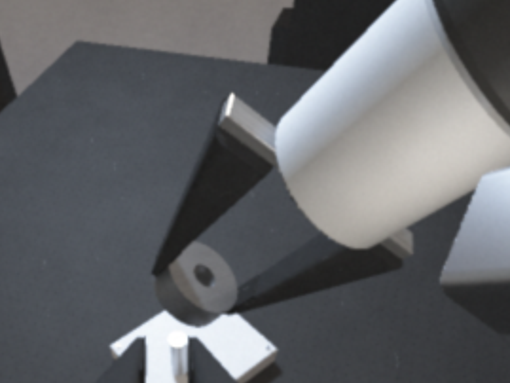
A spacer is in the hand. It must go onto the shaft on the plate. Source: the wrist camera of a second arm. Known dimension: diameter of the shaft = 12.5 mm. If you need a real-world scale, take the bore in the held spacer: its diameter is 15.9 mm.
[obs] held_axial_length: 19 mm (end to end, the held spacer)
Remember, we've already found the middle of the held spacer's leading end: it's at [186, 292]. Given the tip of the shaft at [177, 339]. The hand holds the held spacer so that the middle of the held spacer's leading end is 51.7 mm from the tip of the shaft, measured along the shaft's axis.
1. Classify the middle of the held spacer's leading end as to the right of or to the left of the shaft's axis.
right
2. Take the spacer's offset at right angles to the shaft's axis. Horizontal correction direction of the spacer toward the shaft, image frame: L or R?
L
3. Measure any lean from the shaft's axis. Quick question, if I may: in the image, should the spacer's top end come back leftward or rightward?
It should come back 34° leftward.
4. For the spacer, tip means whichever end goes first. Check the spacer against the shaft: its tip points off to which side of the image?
Left
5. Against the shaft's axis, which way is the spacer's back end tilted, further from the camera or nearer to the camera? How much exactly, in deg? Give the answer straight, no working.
nearer, 5°
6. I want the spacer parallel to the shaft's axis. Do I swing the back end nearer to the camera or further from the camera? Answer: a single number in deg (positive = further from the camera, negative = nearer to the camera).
5
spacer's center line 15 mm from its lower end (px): [200, 279]
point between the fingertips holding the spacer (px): [192, 286]
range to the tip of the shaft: 32.4 cm
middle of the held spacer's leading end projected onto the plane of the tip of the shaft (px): [187, 339]
